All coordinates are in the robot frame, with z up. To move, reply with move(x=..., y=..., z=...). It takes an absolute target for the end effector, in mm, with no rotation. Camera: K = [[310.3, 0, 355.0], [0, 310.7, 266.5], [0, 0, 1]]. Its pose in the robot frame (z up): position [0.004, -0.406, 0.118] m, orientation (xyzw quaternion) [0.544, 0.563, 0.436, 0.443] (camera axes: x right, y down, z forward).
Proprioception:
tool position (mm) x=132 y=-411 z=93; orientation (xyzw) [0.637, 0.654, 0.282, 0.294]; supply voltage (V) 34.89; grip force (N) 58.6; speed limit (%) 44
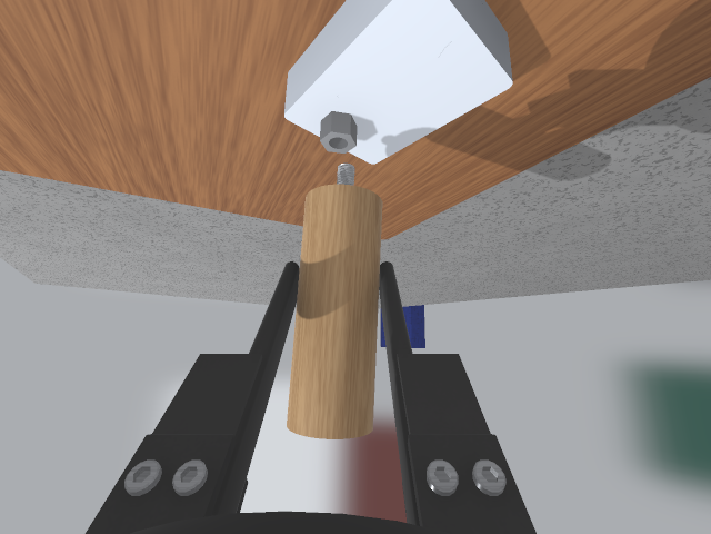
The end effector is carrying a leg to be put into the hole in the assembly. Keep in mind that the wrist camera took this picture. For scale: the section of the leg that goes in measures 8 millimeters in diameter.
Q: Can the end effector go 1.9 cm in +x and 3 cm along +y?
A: move(x=151, y=-381, z=93)
